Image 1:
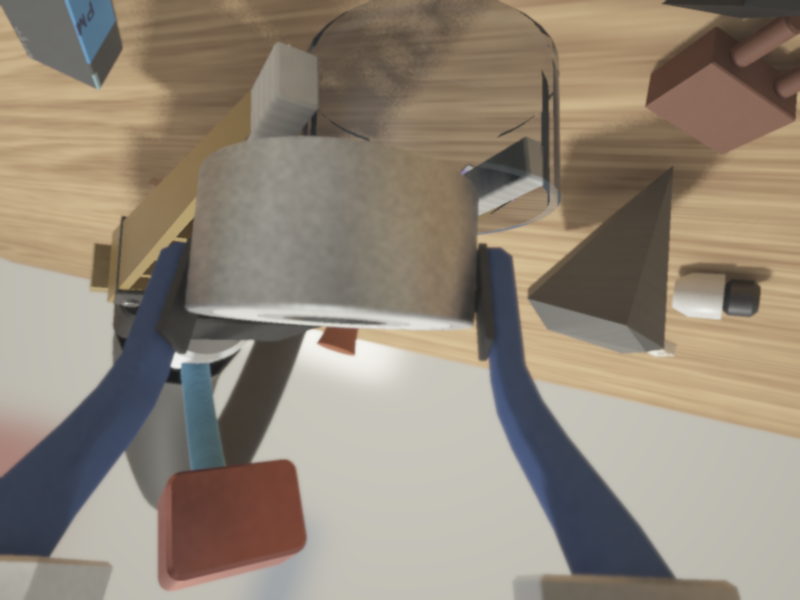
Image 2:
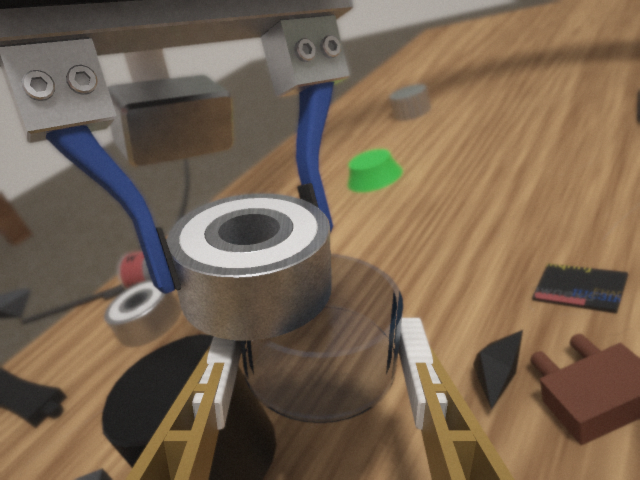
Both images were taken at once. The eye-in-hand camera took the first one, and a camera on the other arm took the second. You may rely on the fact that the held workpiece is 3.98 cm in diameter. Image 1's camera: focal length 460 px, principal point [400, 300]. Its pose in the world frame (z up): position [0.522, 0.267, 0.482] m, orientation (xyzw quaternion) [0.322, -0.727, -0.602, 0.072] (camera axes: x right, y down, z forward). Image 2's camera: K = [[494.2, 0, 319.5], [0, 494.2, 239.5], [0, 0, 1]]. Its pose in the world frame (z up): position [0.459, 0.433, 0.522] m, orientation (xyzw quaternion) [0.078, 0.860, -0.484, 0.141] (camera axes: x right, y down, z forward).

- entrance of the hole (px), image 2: [320, 297]
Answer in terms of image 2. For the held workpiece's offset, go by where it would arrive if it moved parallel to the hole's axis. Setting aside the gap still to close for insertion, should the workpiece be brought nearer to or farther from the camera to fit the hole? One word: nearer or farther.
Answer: nearer
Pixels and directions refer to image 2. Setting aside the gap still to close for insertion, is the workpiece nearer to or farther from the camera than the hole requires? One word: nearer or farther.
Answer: farther
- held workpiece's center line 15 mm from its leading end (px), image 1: [337, 297]
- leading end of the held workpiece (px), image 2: [256, 288]
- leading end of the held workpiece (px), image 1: [343, 198]
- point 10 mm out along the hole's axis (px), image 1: [426, 266]
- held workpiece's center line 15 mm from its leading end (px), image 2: [250, 240]
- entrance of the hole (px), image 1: [427, 209]
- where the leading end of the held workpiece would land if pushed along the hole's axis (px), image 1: [344, 186]
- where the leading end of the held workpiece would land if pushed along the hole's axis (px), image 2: [257, 293]
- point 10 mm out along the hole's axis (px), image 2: [320, 266]
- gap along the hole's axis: 2 mm
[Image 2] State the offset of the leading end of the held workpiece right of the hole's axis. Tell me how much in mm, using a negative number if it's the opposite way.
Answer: -17
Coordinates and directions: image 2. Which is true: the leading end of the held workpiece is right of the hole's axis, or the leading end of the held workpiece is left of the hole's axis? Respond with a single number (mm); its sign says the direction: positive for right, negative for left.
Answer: -17
